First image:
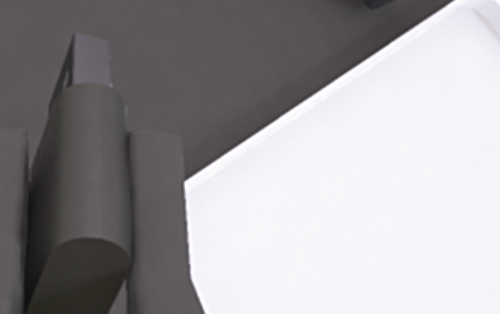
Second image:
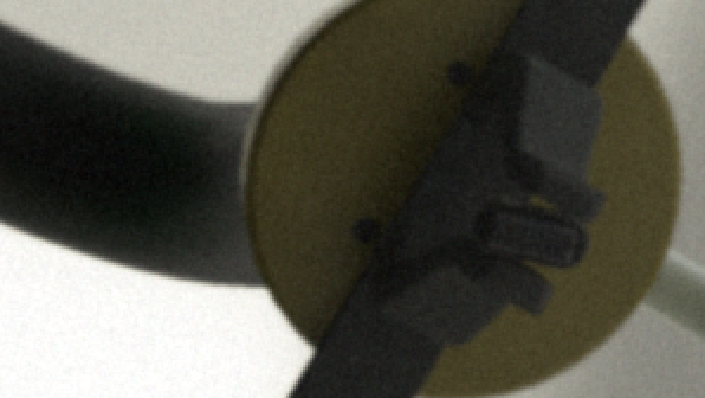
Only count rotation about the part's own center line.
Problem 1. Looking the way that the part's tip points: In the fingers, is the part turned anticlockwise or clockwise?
Clockwise
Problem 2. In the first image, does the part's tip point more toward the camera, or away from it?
Away
